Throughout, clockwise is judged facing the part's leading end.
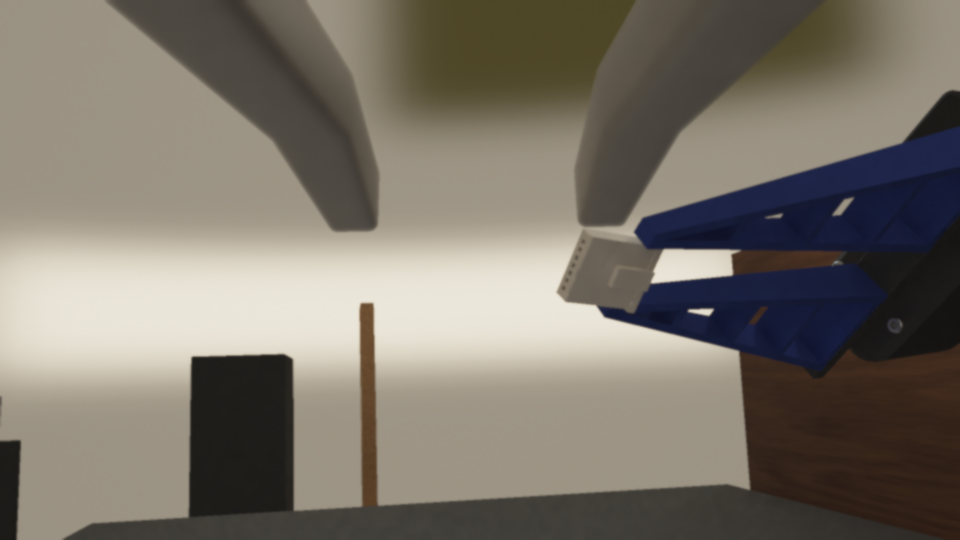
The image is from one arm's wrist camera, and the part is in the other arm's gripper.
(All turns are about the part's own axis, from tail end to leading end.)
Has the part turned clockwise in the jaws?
no
